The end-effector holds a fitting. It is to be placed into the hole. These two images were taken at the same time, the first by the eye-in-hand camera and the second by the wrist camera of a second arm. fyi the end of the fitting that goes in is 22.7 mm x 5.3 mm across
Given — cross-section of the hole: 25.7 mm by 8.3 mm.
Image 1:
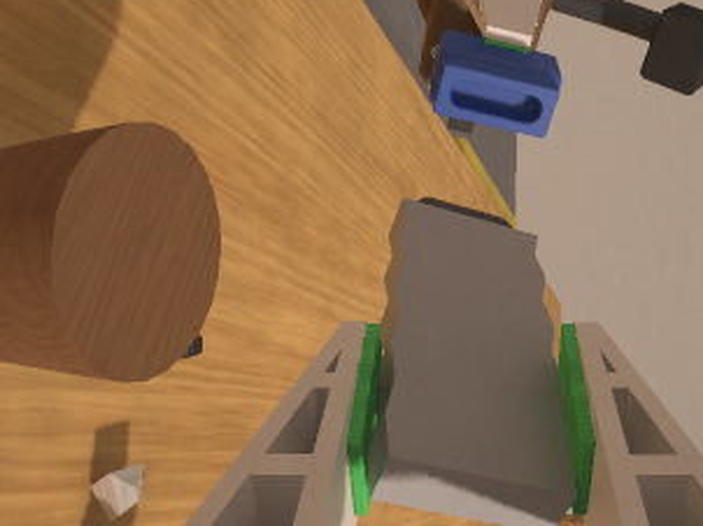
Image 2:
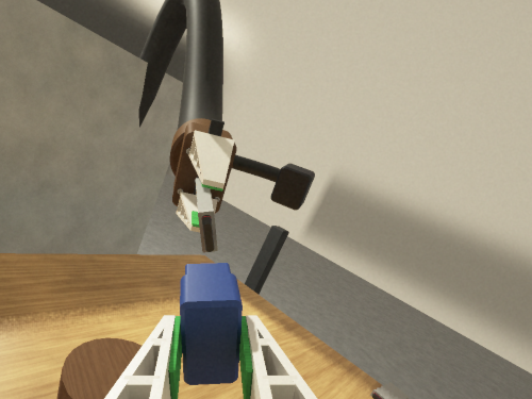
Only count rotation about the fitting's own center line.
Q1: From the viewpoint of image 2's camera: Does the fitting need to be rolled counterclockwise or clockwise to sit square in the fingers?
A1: clockwise
